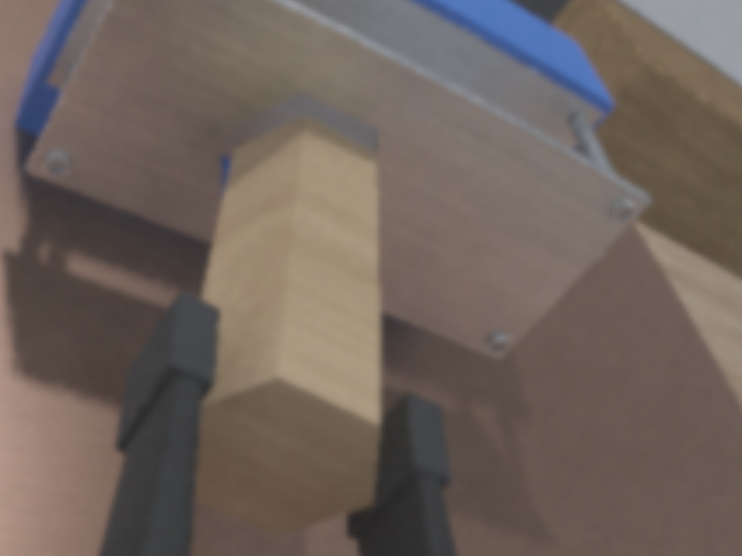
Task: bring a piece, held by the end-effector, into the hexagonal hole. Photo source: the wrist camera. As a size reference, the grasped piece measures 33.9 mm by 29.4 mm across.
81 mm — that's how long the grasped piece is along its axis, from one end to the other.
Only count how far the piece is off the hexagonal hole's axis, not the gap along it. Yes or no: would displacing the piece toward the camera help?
Yes

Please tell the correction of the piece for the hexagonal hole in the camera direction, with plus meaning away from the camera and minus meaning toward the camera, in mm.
-2.1 mm

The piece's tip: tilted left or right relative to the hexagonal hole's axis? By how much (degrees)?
Right, 7 degrees

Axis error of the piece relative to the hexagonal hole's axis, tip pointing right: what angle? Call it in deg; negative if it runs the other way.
7

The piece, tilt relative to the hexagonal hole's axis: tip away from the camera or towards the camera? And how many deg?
Away, 6 degrees

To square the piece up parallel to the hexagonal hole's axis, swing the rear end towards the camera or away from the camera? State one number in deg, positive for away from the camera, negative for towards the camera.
6
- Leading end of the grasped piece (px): (304, 186)
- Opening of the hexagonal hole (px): (299, 168)
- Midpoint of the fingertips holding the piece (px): (286, 390)
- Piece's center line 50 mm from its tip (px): (290, 333)
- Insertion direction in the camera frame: [-0.06, -0.73, 0.68]
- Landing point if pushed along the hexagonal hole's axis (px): (303, 175)
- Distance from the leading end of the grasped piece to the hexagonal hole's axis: 2.2 mm
